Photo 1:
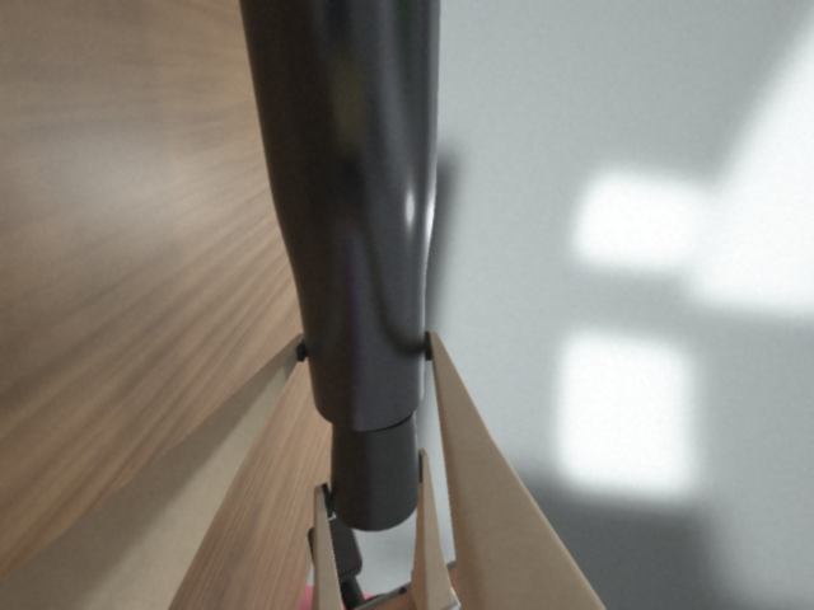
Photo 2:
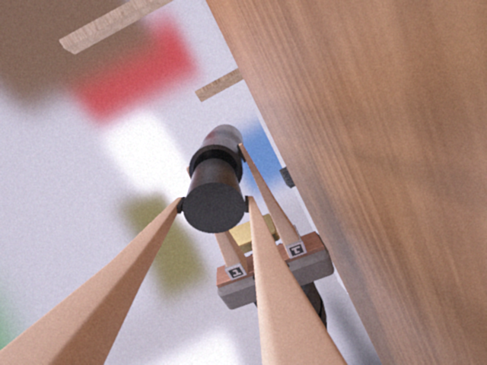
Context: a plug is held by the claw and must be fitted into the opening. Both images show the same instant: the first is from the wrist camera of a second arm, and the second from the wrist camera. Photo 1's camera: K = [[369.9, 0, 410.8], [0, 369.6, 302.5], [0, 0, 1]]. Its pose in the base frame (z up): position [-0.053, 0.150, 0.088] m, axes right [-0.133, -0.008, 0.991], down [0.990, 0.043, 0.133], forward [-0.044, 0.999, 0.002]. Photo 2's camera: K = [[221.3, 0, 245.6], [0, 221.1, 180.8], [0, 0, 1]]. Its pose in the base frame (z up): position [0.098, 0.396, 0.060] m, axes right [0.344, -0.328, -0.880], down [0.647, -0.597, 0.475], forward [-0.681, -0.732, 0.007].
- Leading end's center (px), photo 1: x=374, y=406
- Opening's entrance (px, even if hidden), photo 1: x=369, y=389
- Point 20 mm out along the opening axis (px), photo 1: x=372, y=430
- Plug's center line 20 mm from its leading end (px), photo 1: x=374, y=452
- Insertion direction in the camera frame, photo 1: [0.00, -0.90, -0.44]
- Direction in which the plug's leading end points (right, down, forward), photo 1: [0.02, -0.96, -0.28]
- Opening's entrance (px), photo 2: x=215, y=171
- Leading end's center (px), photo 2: x=214, y=177
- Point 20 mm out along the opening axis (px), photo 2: x=213, y=180
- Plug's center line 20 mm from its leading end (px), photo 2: x=214, y=192
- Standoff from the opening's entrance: 5.5 mm
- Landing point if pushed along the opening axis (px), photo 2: x=215, y=175
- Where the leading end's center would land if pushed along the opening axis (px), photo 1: x=373, y=394
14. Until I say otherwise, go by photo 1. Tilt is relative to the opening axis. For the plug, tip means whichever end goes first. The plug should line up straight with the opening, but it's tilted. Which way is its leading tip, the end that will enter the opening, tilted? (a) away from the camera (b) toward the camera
a
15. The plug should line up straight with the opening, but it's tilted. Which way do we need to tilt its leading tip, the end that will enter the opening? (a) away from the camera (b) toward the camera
b
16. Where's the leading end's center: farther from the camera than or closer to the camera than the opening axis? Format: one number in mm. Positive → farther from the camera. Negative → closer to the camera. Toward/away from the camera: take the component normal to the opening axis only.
-3.0
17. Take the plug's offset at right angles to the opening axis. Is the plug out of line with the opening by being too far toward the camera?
Yes
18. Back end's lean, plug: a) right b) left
b
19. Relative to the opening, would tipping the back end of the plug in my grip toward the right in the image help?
Yes
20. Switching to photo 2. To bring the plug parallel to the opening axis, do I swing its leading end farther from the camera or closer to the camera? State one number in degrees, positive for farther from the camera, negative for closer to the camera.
7
